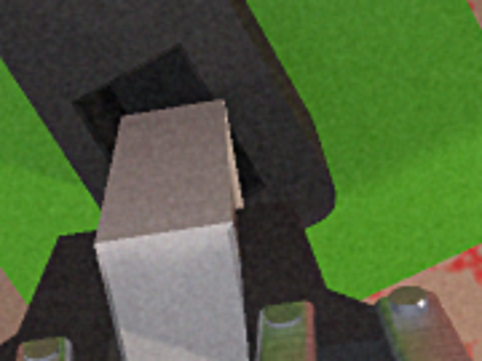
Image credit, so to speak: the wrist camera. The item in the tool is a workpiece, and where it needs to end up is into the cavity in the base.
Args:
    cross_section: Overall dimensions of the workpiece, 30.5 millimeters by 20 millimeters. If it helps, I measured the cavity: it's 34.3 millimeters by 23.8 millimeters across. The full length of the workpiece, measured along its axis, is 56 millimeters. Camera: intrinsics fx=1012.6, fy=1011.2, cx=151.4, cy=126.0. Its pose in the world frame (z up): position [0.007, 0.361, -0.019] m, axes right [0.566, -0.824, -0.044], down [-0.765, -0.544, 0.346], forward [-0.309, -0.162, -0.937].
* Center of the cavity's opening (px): [169, 145]
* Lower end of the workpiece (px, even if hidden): [186, 177]
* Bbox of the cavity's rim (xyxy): [76, 48, 260, 236]
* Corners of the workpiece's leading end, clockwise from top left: [127, 118], [219, 102], [243, 234], [155, 248]
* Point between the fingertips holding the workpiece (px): [184, 271]
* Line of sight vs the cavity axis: 21°
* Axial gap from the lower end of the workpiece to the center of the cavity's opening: 9.2 mm
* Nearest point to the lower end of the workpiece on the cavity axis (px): [168, 162]
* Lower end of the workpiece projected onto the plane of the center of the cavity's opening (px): [187, 160]
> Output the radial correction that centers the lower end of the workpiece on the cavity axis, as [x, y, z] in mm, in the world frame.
[0.5, 4.8, 0.0]
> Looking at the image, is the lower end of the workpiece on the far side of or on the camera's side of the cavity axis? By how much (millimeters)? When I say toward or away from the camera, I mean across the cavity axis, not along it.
3.0 mm to the far side
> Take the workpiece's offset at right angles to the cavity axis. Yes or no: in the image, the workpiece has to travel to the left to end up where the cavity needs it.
Yes
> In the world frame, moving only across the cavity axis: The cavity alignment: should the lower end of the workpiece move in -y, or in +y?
+y
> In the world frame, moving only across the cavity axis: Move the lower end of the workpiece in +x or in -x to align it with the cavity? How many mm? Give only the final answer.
0.5 mm +x
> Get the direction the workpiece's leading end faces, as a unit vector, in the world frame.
[0.00, 0.00, -1.00]
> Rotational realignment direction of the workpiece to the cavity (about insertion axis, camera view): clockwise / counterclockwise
counterclockwise
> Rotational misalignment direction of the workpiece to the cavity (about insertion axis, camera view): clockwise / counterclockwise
clockwise
